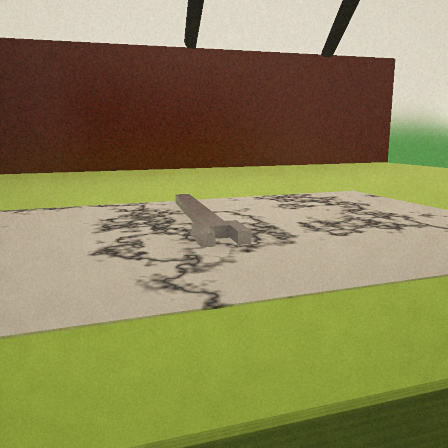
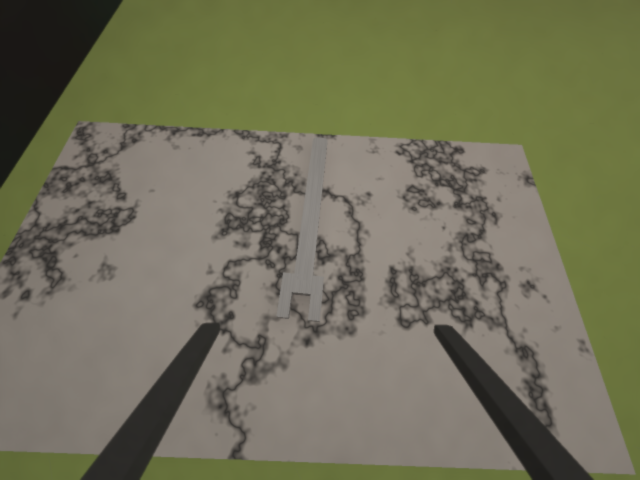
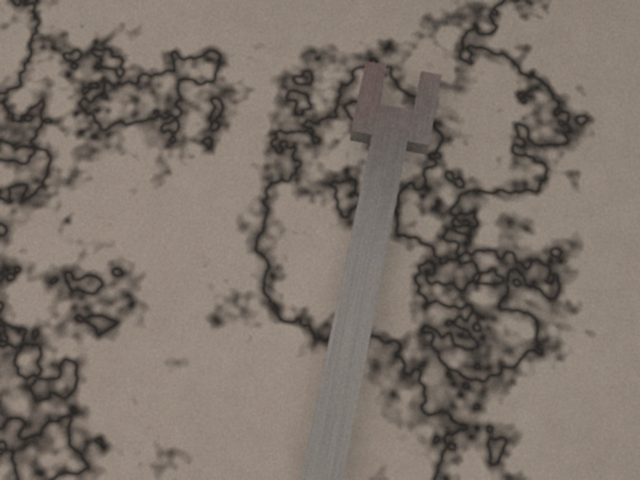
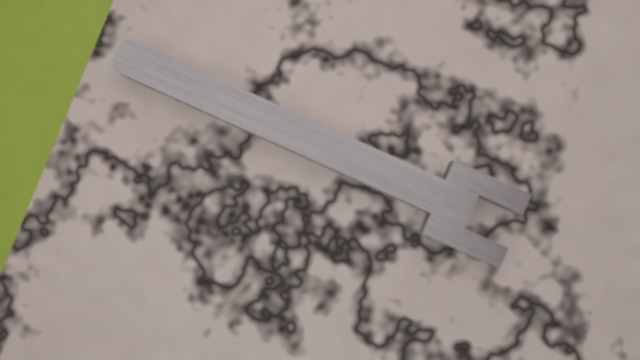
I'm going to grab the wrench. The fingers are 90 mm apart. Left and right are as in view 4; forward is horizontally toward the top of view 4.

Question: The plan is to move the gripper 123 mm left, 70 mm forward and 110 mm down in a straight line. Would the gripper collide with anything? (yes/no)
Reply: no
